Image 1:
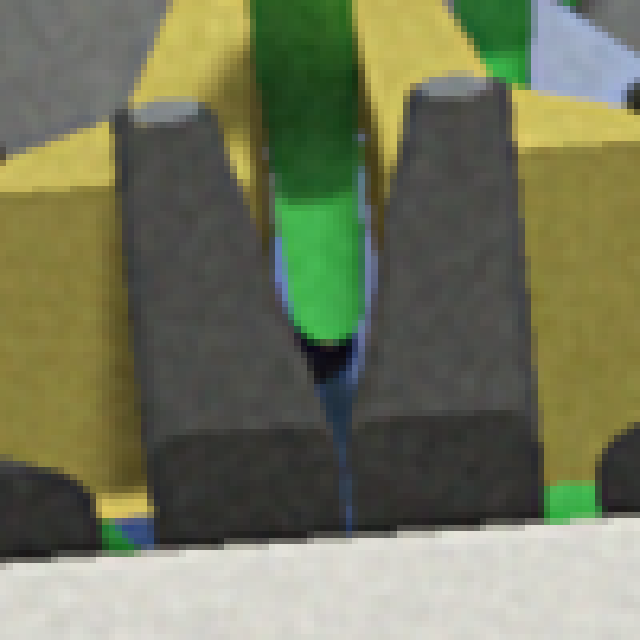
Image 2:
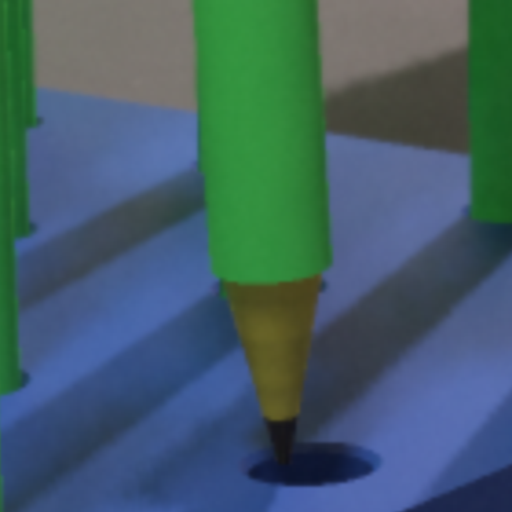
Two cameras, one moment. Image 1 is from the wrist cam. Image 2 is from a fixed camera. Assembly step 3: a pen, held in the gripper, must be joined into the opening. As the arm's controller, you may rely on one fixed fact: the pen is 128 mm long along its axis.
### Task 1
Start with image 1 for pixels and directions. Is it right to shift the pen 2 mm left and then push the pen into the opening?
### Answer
Not yet. Swing the pen's tail end 2.6° left, pivoting on its bottom. Then make that move, and guide it straight in.
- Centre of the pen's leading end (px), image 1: (331, 342)
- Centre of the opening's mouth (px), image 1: (316, 344)
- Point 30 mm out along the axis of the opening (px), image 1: (294, 265)
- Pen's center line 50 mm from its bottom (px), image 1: (316, 179)
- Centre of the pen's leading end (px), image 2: (284, 462)
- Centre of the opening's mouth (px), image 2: (310, 463)
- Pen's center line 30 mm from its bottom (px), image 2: (257, 42)
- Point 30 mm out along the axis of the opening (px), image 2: (303, 40)
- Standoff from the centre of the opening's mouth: 0 mm
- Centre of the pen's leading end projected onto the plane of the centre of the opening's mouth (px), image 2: (284, 465)
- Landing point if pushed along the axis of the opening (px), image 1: (332, 342)

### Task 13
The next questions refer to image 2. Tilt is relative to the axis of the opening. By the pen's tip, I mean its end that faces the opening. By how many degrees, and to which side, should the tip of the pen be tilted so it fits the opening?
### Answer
2.3° to the left

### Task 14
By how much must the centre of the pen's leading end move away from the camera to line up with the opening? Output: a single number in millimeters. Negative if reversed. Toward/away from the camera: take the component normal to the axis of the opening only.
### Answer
0
